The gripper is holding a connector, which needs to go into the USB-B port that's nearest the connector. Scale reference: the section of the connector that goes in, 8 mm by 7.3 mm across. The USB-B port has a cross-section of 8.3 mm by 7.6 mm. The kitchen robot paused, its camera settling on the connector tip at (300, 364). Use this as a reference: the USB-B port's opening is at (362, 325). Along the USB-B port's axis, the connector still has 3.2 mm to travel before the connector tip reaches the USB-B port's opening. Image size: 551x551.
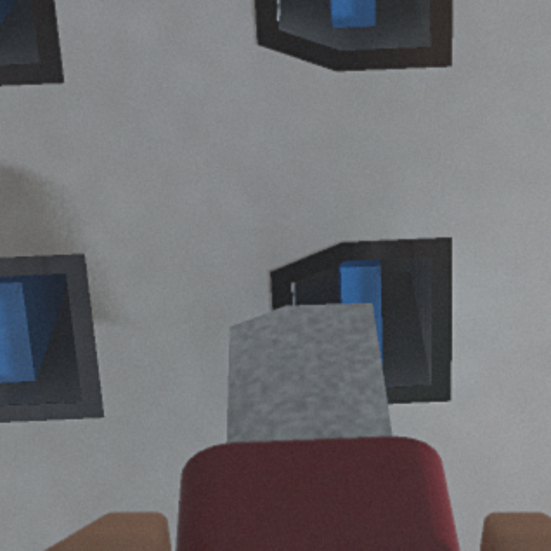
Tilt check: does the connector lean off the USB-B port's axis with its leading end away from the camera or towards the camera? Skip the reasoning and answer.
Towards

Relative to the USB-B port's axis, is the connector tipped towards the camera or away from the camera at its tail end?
Away

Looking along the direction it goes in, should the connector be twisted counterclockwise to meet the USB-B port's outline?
Yes.

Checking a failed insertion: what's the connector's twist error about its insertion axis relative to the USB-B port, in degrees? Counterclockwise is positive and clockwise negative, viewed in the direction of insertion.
-2.0°

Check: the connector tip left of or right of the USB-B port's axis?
Left

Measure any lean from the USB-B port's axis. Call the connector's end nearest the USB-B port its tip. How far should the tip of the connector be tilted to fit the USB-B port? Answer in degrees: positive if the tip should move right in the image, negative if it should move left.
+1.5°

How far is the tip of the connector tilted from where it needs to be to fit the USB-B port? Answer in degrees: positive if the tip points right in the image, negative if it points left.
-1.5°
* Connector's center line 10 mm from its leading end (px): (309, 516)
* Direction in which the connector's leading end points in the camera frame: [-0.06, -0.41, 0.91]
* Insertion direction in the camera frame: [-0.03, -0.33, 0.94]
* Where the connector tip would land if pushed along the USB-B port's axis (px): (300, 328)
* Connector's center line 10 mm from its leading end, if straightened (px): (302, 501)
